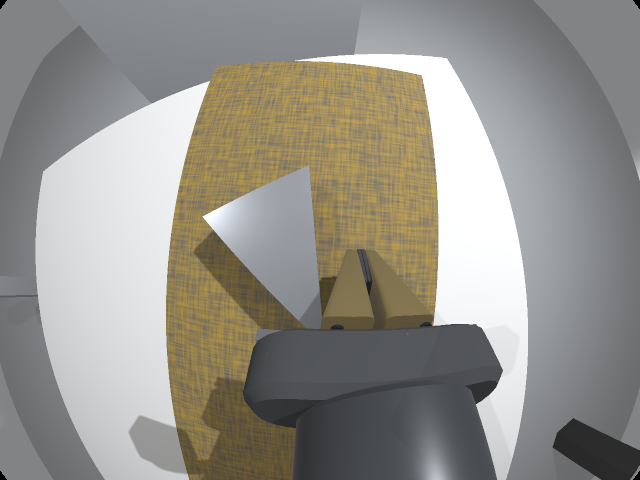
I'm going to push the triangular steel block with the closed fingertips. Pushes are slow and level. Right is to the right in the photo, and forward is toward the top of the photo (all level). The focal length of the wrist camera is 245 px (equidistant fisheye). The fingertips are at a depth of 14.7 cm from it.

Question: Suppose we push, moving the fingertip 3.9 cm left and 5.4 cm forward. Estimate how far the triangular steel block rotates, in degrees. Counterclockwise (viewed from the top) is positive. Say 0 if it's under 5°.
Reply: 14

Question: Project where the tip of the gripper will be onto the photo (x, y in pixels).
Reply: (297, 176)

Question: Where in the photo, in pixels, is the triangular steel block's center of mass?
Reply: (278, 242)

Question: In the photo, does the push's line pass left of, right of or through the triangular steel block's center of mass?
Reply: Right of it

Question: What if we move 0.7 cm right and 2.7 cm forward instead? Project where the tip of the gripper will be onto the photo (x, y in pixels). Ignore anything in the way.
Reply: (370, 217)

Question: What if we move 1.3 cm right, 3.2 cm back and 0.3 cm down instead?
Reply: (378, 312)

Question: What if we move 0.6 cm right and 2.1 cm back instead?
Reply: (369, 294)
